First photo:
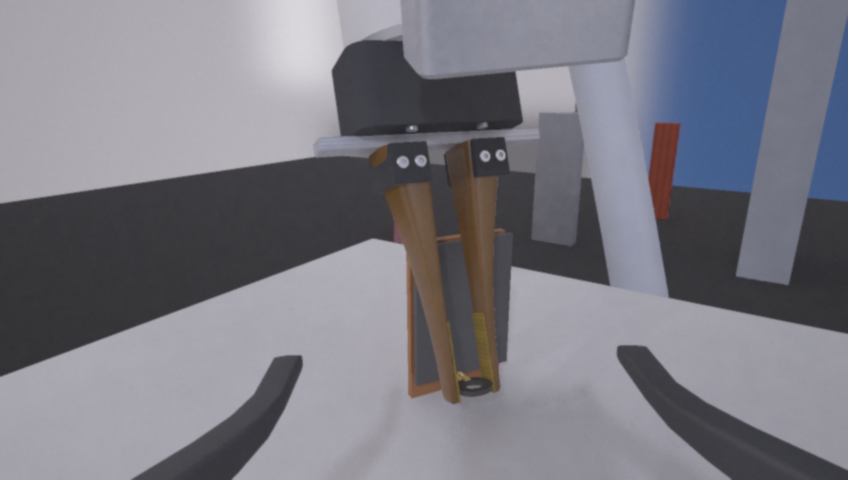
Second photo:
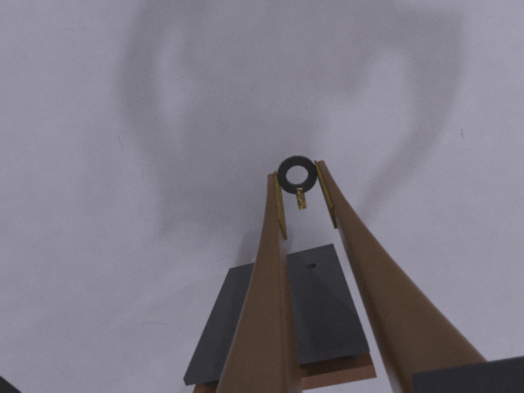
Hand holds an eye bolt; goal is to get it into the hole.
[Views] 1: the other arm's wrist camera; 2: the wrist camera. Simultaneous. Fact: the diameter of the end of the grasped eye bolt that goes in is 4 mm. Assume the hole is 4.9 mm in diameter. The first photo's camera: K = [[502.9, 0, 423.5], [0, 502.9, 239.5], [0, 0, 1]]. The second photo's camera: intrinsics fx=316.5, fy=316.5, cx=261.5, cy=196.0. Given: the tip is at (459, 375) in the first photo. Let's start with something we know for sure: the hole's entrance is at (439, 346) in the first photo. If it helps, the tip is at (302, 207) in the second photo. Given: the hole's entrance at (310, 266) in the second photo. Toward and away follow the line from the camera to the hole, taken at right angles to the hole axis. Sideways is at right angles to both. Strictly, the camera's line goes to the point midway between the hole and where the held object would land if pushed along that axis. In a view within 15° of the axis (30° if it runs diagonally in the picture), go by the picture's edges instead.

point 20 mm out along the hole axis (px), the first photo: (457, 364)
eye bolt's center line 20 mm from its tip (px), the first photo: (477, 389)
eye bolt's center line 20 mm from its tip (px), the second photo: (295, 166)
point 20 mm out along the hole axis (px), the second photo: (299, 226)
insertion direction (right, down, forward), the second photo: [0.29, 0.94, 0.19]
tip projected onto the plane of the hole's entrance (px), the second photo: (318, 263)
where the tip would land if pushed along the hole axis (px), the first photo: (433, 350)
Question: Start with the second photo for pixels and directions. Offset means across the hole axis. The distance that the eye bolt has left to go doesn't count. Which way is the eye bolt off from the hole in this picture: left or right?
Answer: right
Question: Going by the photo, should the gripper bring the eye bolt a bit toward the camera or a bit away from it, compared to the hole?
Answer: A bit toward the camera, 1 mm.
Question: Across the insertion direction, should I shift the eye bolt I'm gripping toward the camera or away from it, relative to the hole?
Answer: I should shift it toward the camera.
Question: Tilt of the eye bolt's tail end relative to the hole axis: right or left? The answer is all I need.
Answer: right
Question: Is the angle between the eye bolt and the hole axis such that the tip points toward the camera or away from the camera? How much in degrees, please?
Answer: away, 13°
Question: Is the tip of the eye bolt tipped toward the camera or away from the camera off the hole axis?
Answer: away
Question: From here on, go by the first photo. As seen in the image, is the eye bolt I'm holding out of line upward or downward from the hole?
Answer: downward
